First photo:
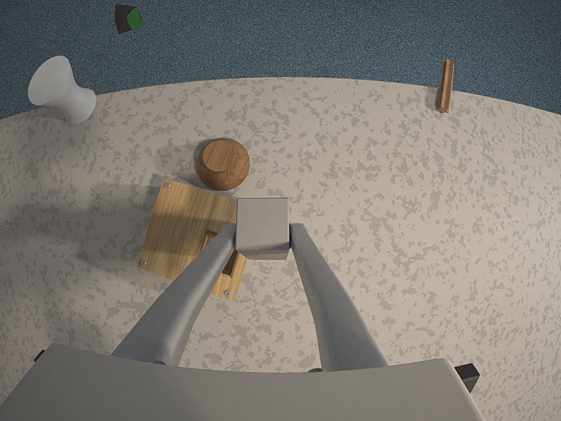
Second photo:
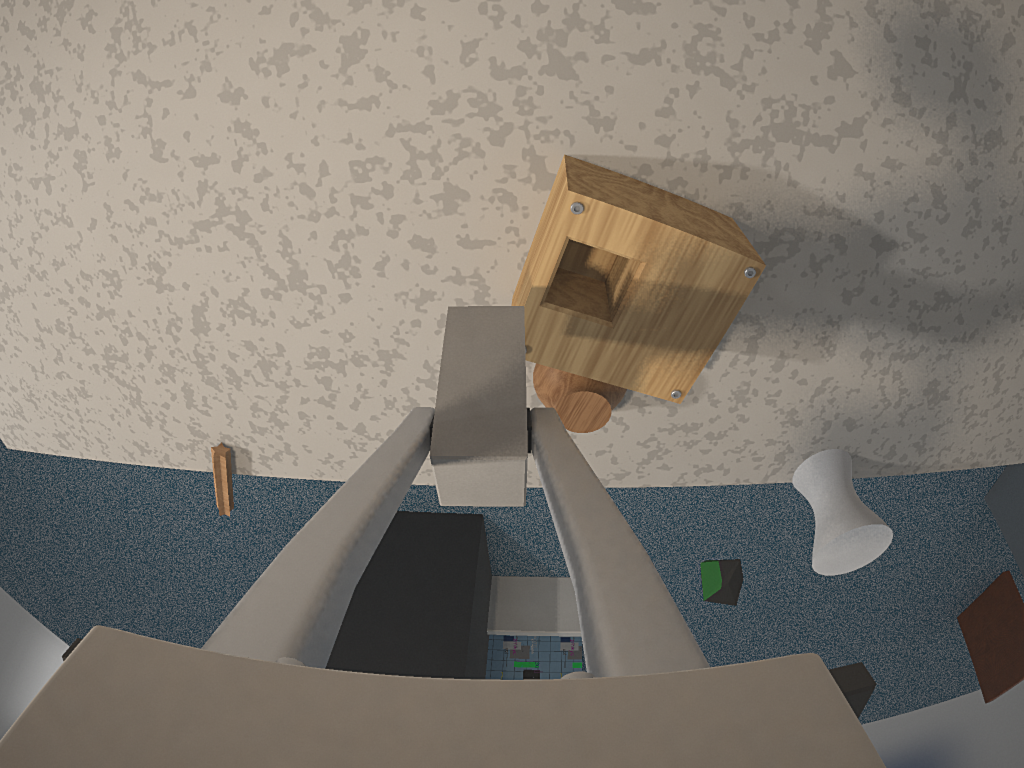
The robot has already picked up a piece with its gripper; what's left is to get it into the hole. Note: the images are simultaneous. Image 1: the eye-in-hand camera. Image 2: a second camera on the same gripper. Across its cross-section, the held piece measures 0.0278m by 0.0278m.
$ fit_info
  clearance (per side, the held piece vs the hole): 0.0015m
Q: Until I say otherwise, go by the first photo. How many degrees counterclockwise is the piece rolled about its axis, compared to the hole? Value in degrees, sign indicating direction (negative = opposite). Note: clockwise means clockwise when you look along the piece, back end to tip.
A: 17

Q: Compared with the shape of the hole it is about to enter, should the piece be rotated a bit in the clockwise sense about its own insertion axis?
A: Yes

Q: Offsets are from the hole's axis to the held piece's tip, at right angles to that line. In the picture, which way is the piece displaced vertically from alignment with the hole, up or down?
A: Up

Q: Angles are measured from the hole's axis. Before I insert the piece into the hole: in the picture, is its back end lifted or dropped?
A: Lifted

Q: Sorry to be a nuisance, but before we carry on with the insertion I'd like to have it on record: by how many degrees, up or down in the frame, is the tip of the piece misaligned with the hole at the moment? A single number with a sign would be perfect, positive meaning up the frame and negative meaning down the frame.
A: -7°
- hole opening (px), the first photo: [218, 252]
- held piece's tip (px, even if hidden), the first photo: [267, 241]
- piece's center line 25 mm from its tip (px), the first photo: [266, 235]
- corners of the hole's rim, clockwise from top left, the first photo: [206, 229], [241, 240], [230, 276], [195, 264]
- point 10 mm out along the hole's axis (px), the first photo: [216, 253]
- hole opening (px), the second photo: [591, 284]
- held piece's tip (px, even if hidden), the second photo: [487, 333]
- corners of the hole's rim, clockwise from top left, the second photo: [569, 240], [641, 264], [611, 324], [544, 303]
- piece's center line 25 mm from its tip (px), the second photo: [485, 380]
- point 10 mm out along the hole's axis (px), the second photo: [593, 296]
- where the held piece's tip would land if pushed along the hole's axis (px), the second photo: [492, 301]
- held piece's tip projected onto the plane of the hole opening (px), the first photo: [267, 241]
